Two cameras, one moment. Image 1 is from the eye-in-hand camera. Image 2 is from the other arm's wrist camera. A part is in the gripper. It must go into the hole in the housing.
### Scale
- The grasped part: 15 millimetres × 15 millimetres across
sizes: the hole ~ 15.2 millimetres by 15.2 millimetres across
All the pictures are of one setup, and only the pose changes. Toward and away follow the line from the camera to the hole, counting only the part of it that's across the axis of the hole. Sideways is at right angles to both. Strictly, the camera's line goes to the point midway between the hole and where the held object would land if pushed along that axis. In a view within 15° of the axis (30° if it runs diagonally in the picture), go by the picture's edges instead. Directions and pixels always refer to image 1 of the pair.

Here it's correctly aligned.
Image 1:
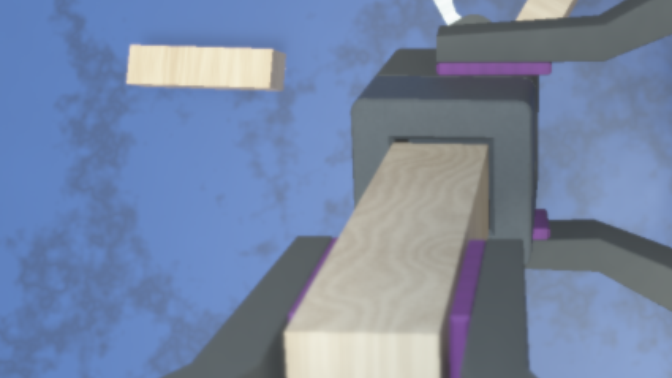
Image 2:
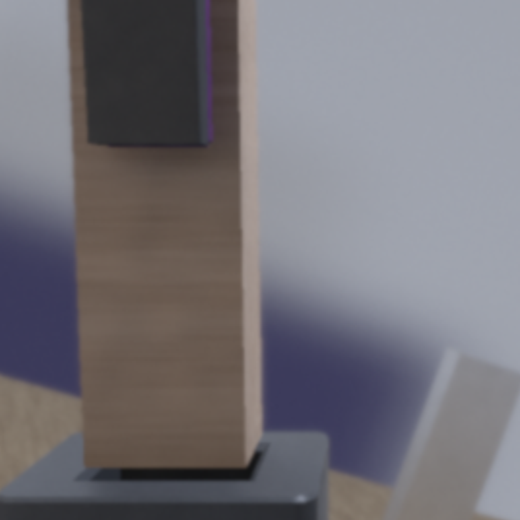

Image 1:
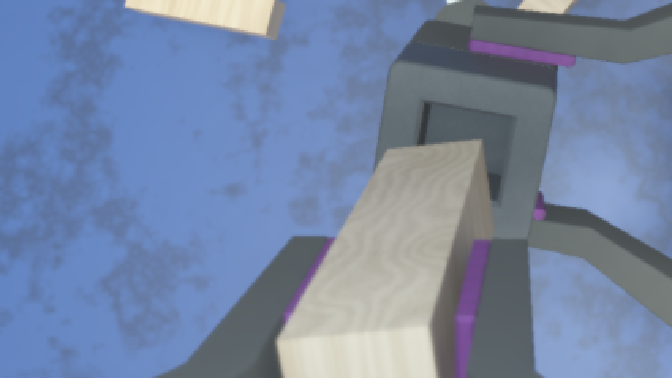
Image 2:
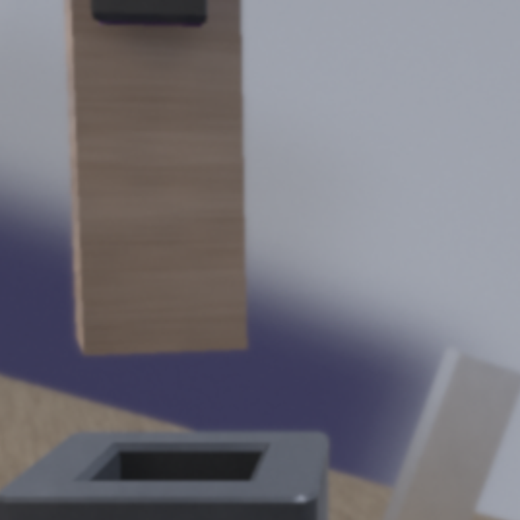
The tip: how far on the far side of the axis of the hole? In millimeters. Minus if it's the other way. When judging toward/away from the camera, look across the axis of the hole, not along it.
+2.2

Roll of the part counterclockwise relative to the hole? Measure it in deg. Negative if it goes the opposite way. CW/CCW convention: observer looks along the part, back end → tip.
+17

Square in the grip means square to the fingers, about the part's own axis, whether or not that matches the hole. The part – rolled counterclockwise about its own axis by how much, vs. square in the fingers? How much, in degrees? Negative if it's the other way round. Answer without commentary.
+7
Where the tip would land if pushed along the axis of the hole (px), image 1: (450, 163)
